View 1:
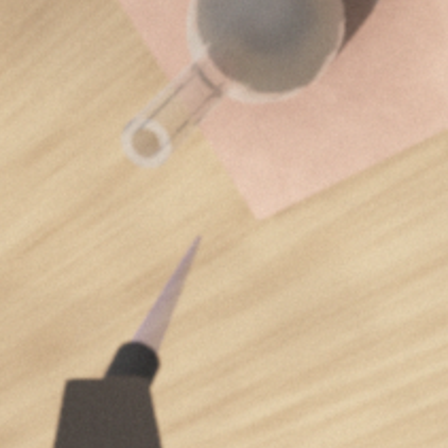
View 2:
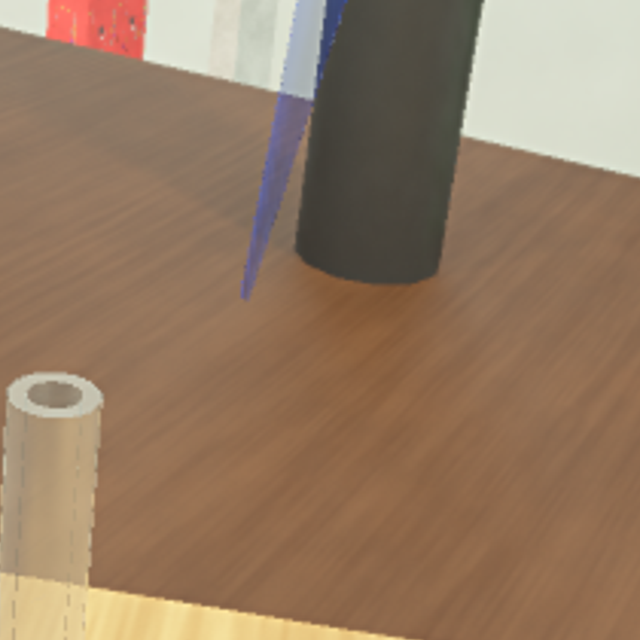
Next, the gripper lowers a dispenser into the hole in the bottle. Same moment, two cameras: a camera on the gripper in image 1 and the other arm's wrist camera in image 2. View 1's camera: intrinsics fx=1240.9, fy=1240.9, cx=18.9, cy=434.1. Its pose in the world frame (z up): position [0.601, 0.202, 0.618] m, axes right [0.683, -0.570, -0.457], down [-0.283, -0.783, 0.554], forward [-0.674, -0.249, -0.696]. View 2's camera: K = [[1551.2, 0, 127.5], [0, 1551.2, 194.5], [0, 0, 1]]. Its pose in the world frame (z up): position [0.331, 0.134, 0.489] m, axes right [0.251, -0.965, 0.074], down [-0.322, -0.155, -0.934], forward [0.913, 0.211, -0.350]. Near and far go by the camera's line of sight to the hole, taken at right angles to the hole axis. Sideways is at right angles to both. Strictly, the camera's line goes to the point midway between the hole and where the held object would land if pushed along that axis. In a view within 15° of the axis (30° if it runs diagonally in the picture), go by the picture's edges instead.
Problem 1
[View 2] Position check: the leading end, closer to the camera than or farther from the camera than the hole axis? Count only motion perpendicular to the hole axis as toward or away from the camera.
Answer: Farther
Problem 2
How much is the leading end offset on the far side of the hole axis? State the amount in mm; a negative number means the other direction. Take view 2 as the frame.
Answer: 2
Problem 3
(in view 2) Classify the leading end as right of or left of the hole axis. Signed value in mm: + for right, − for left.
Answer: 19
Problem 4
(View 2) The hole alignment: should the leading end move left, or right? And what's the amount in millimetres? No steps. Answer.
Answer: 19 mm left
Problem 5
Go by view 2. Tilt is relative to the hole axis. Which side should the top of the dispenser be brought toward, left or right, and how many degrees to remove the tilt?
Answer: Left, 7°
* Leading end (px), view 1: (199, 237)
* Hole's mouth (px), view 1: (145, 143)
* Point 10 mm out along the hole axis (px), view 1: (124, 164)
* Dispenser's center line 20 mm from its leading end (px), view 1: (168, 299)
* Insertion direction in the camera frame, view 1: [0.46, -0.55, 0.70]
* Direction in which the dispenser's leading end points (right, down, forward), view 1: [0.37, -0.64, 0.67]
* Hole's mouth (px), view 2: (54, 394)
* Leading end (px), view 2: (244, 297)
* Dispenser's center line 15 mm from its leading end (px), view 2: (278, 166)
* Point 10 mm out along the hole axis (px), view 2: (60, 309)
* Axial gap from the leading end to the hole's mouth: 12 mm
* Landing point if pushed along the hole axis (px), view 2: (233, 400)
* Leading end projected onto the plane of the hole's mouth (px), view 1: (221, 209)
